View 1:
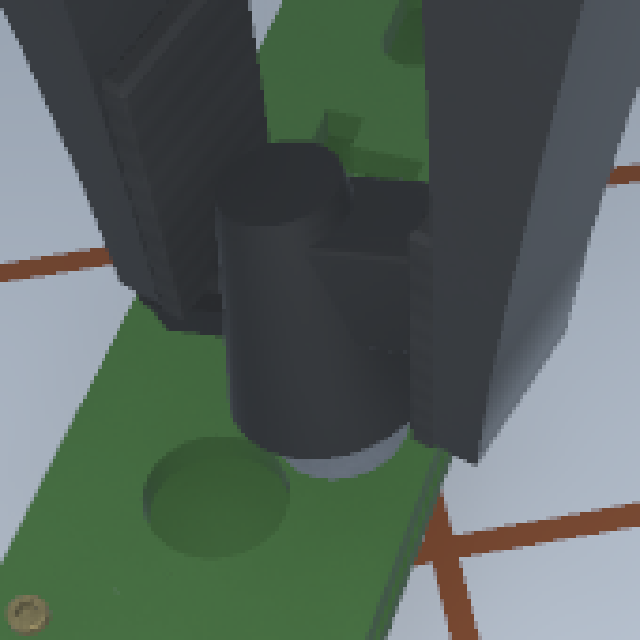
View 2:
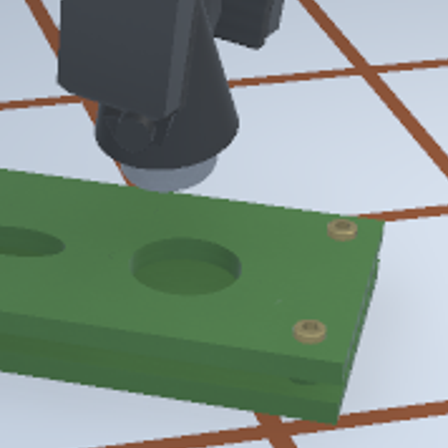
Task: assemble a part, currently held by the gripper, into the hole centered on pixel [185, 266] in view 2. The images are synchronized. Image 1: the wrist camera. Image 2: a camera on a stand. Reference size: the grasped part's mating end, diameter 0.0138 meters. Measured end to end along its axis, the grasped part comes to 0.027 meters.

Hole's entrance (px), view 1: (216, 495)
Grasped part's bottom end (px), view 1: (343, 430)
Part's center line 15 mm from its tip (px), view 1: (310, 304)
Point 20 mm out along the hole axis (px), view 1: (181, 358)
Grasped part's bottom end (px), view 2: (169, 163)
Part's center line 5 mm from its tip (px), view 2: (167, 134)
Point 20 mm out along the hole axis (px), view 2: (193, 132)
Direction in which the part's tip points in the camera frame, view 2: [0.10, 0.65, 0.75]
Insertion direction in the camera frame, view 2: [-0.01, 0.75, 0.66]
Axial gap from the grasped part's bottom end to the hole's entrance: 8.4 mm
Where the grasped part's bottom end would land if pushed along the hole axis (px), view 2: (166, 216)
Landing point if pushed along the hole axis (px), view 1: (348, 483)

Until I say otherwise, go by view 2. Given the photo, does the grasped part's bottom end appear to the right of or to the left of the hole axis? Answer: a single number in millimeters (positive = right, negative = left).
-3.1

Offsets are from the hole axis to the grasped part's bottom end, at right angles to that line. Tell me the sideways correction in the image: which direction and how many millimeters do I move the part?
Right, 3.1 mm

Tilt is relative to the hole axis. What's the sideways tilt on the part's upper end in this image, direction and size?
Left, 6°

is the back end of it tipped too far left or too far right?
left

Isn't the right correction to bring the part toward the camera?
Yes

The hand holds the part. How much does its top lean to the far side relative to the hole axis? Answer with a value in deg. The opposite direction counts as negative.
-9

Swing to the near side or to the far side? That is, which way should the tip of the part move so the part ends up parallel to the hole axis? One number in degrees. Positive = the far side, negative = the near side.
-9

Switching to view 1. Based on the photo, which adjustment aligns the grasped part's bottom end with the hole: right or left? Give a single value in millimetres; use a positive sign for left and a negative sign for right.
14.1

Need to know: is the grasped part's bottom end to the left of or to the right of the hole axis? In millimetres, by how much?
14.1 mm right
